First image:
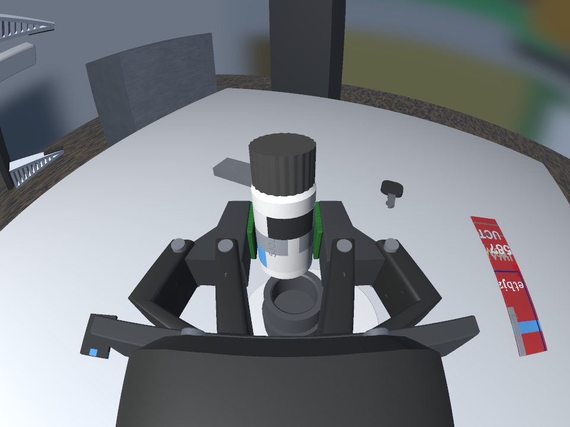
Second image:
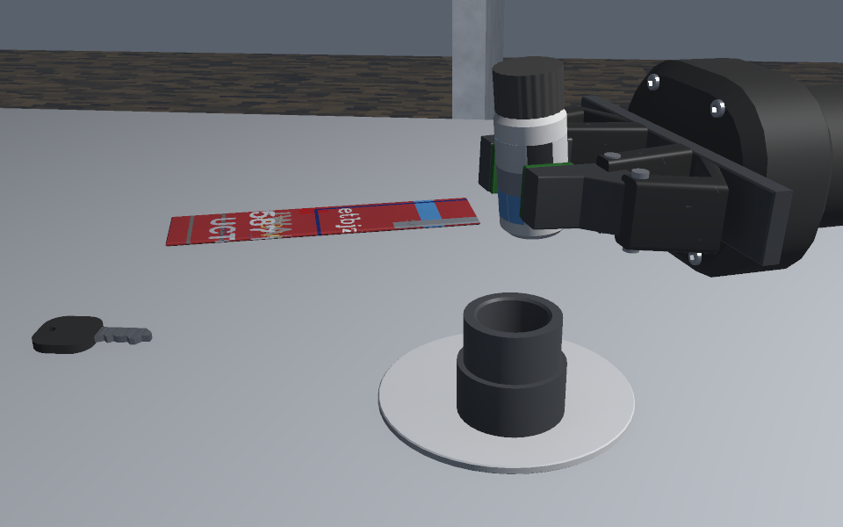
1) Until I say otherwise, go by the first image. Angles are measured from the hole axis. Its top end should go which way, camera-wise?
Toward the camera.
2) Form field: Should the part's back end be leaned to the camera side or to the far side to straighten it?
The back end should be leaned 5° to the camera side.
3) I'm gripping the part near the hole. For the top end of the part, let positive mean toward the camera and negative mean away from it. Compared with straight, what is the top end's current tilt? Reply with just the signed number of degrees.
-5
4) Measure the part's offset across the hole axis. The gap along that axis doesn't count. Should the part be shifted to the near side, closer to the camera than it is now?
No
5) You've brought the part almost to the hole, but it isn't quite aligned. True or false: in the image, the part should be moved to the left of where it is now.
False
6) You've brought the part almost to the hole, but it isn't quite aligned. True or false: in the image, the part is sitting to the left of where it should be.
True
